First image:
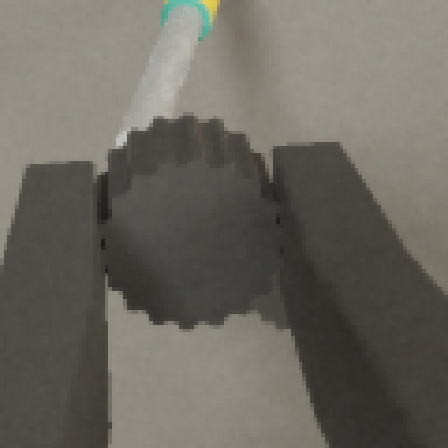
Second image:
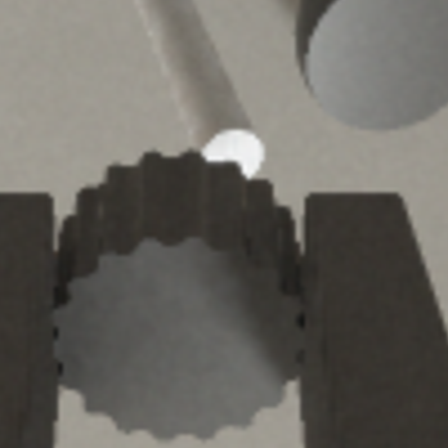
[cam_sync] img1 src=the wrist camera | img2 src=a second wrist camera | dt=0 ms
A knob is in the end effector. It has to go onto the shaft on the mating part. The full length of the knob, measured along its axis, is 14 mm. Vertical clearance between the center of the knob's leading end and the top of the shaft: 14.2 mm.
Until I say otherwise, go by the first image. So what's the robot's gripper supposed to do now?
Swing the knob's tail end 11° to the left and 4° further from the camera, pivoting on its leading end. Shift the knob 7.7 mm to the left and 3.2 mm further from the camera. Then push it straight on.
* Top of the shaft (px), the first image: [136, 148]
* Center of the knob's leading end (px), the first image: [183, 194]
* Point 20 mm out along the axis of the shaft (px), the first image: [110, 217]
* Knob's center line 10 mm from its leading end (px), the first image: [189, 232]
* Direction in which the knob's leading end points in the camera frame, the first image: [0.00, -0.28, 0.96]
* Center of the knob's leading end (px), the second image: [178, 251]
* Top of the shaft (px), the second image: [232, 157]
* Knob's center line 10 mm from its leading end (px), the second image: [178, 318]
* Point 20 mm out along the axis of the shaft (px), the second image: [282, 274]
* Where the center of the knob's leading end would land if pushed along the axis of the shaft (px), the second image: [149, 169]
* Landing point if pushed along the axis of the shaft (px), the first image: [197, 147]

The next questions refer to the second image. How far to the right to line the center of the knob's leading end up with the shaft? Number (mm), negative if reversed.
8.0
